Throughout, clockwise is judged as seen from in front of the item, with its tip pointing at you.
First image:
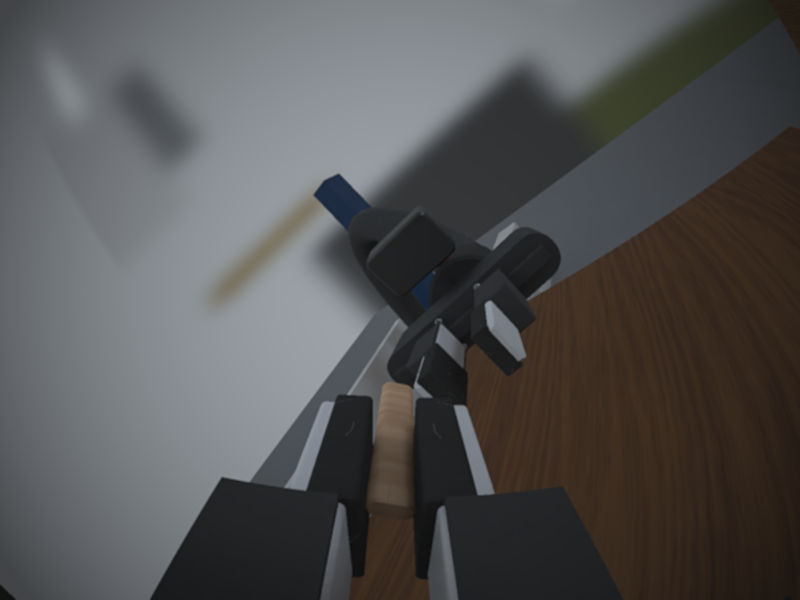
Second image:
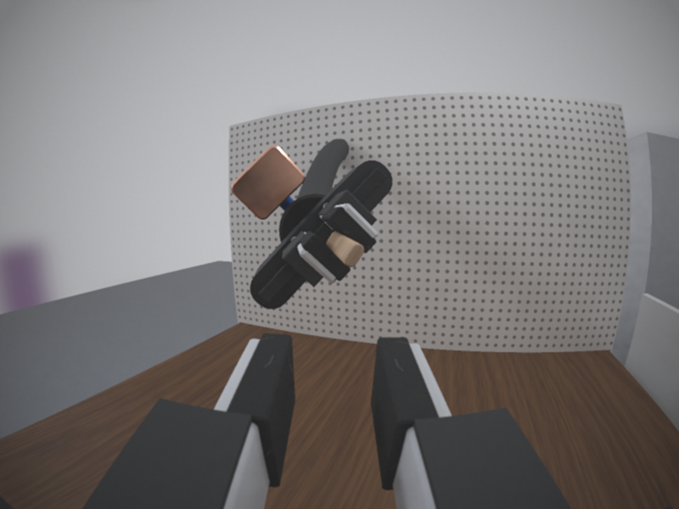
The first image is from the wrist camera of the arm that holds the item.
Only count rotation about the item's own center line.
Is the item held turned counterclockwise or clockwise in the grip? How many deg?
counterclockwise, 11°

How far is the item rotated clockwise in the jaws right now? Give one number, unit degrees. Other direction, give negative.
-11

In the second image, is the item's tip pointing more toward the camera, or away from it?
toward

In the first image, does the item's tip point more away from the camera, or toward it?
away
